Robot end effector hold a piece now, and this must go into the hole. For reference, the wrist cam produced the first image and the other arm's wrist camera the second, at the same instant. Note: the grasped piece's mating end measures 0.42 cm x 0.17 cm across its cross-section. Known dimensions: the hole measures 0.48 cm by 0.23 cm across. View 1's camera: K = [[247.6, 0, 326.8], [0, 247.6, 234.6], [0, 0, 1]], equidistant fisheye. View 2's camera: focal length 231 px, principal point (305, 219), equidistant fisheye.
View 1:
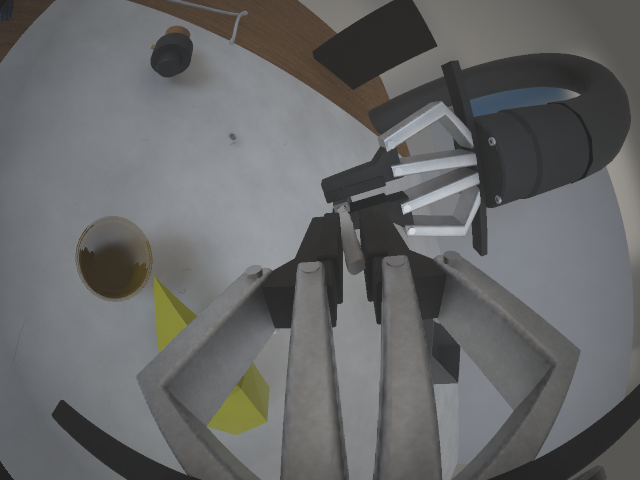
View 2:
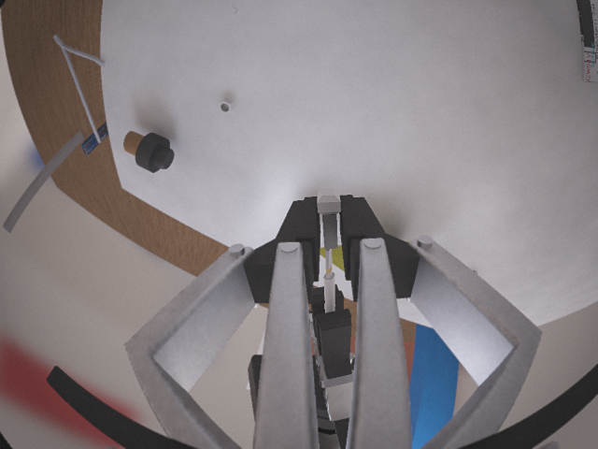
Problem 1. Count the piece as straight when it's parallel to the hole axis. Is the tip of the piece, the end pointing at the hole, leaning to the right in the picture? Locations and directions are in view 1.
No
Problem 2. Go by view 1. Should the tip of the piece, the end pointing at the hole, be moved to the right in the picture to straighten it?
Yes
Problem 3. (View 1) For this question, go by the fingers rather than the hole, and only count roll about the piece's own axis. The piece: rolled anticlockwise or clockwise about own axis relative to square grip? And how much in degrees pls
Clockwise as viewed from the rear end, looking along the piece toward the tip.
Can't tell exactly from this view: somewhere between 19.0° anticlockwise and 50.0° anticlockwise. A closer look or another angle would help.
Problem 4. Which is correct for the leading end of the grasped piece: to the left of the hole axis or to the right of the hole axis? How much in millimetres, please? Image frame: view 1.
Left, 0.3 mm
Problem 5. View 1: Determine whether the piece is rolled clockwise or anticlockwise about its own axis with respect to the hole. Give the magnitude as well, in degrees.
Hard to tell from this view: probably between 1.0° clockwise and 30.0° anticlockwise. A closer look or another angle would help.
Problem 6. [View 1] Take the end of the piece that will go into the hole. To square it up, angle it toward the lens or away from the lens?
Toward the lens
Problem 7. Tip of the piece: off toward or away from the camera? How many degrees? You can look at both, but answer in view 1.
Away, 2.0°
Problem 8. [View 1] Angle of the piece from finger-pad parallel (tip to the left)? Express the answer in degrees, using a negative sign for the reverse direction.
5.0
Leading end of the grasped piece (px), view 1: (341, 208)
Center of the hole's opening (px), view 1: (341, 208)
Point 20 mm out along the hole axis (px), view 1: (341, 222)
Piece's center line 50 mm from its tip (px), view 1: (352, 250)
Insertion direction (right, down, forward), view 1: [0.05, -0.43, 0.90]
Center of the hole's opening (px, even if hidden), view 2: (330, 243)
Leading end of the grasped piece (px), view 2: (328, 248)
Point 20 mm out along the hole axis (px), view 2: (332, 277)
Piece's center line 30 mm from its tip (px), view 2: (329, 298)
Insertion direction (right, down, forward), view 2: [-0.09, -0.88, -0.46]
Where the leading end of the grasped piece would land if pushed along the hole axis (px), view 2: (328, 243)
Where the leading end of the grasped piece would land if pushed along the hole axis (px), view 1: (341, 206)
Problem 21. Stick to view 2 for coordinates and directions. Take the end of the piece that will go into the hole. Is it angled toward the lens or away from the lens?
Away from the lens
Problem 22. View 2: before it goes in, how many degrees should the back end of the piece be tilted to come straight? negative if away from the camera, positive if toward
-5.2°
